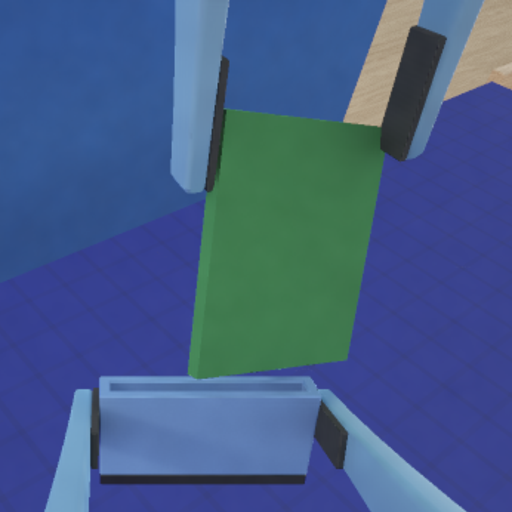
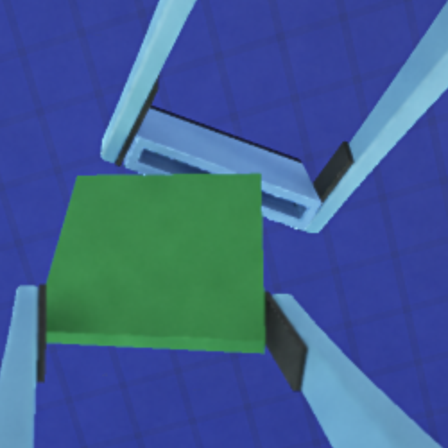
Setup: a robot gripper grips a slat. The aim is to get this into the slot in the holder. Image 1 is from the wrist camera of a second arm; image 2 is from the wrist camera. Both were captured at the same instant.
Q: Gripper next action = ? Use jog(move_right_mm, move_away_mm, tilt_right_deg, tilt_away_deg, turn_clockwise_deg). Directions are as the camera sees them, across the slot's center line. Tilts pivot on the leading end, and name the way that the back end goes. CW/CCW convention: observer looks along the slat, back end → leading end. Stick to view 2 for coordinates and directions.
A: jog(16.5, 8.4, 9, -7, 27)

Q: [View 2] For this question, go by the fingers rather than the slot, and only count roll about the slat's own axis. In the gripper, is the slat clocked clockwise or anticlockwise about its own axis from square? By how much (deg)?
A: 11° anticlockwise
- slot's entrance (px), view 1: [207, 385]
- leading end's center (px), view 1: [272, 367]
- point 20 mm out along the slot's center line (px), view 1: [213, 322]
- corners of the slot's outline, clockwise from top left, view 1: [110, 381], [302, 381], [307, 390], [110, 390]
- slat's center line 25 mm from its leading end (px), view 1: [284, 280]
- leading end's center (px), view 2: [166, 179]
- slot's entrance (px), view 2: [223, 185]
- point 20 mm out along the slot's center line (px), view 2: [231, 217]
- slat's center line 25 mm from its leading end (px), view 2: [159, 231]
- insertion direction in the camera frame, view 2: [0.09, -0.52, 0.85]
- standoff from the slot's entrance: 5 mm
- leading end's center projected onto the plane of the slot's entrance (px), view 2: [165, 172]
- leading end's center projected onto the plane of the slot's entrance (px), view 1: [269, 381]

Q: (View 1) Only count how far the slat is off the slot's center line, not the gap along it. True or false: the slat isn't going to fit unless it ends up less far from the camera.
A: True

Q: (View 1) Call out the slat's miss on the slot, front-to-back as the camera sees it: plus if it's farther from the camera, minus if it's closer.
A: +7 mm
